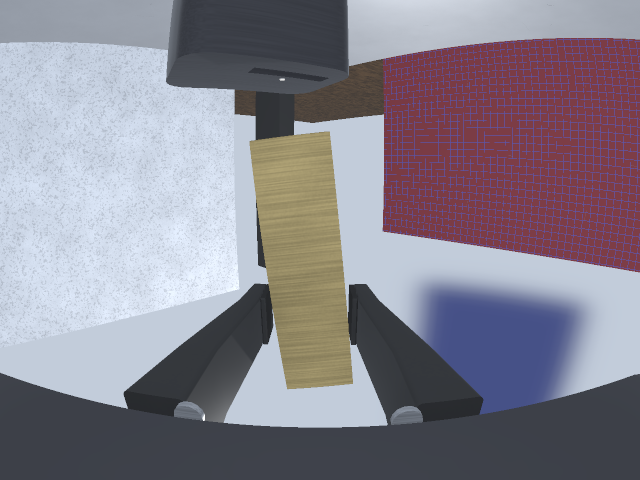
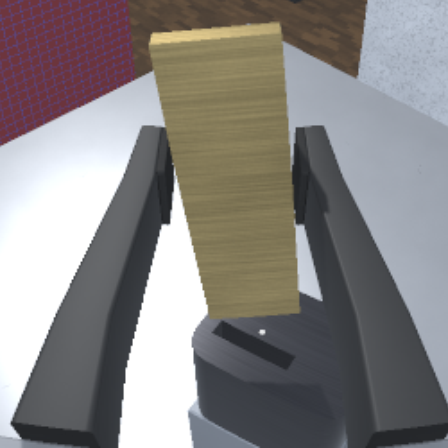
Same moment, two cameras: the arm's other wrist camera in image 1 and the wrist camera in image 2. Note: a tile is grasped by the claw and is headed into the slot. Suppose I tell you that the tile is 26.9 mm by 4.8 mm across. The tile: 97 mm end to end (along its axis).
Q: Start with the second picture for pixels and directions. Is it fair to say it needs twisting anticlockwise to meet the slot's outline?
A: No

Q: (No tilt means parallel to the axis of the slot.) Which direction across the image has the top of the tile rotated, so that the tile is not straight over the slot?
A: Left

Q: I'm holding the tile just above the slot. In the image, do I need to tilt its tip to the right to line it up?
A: No

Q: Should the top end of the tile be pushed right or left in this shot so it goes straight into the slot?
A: Right.
